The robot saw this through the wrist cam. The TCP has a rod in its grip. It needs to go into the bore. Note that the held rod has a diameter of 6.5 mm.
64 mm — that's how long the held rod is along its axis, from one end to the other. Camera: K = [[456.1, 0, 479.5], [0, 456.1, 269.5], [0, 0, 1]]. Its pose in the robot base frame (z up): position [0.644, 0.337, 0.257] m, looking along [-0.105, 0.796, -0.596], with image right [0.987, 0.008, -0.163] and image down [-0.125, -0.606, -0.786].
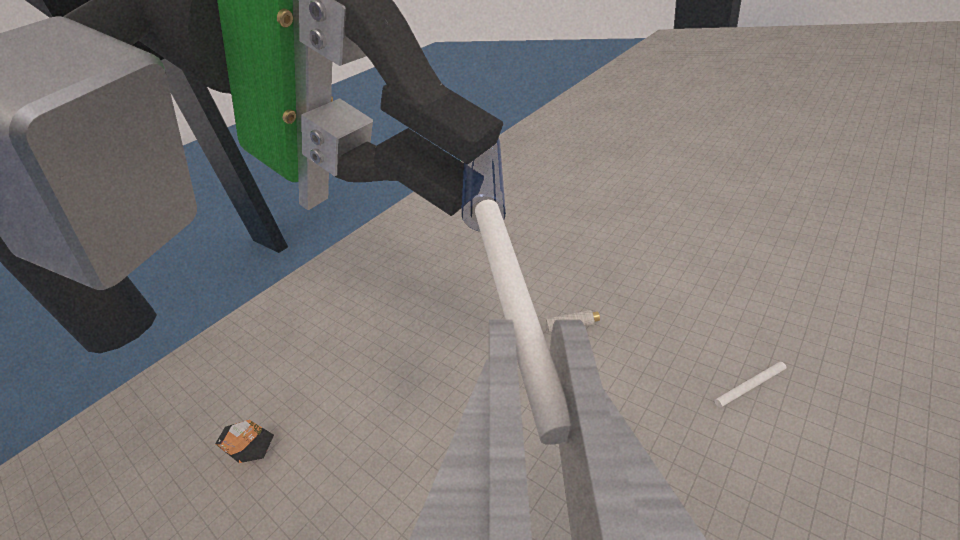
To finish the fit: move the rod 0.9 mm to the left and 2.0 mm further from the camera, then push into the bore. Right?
Not yet. Tilt the rod's tail end 10 degrees to the left and 5 degrees nearer to the camera, pivoting on its leading end. Then make that move, and push it straight in.
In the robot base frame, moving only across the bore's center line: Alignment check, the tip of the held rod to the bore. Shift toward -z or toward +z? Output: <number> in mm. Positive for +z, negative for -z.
-1.8
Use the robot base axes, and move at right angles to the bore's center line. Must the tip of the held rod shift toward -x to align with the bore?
Yes
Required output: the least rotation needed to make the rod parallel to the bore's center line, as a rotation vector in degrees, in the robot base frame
[-6, 0, -9]
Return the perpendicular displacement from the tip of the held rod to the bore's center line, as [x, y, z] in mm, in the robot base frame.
[-1.2, 0.1, -1.8]
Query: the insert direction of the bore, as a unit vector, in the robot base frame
[0.00, 1.00, 0.05]
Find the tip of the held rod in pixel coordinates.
[486, 209]
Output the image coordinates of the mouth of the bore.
[483, 214]
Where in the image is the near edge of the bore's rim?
[483, 202]
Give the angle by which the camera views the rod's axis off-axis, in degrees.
38
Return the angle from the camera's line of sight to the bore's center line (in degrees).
33
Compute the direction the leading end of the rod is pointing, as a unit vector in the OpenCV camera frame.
[-0.18, -0.69, 0.70]
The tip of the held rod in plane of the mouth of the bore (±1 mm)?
Yes
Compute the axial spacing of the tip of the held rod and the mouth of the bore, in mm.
0.8
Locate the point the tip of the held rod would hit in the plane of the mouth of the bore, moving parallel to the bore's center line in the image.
[486, 208]
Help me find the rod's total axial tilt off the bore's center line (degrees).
11
